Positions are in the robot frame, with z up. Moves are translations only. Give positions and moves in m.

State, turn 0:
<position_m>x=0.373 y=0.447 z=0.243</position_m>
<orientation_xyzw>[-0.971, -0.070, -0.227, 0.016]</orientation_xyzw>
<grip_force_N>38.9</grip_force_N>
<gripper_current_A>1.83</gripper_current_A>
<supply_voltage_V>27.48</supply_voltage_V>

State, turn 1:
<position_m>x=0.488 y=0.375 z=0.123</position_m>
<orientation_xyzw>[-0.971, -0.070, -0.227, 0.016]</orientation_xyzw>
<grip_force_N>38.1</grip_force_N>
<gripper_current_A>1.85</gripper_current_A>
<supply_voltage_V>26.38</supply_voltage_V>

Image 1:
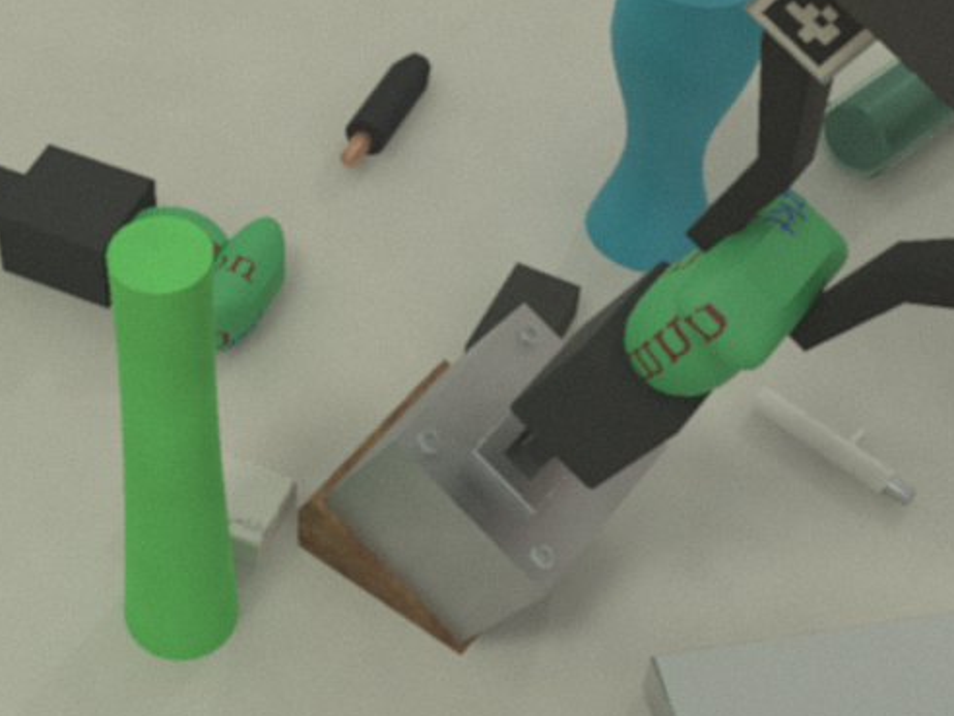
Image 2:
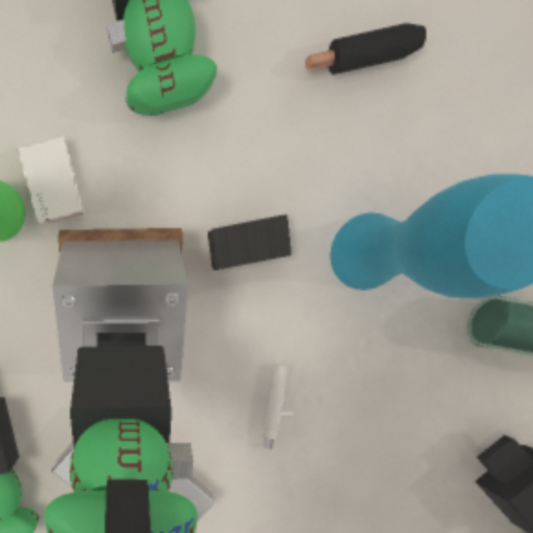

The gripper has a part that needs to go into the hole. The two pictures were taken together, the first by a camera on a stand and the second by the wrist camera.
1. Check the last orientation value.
[-0.971, -0.070, -0.227, 0.016]
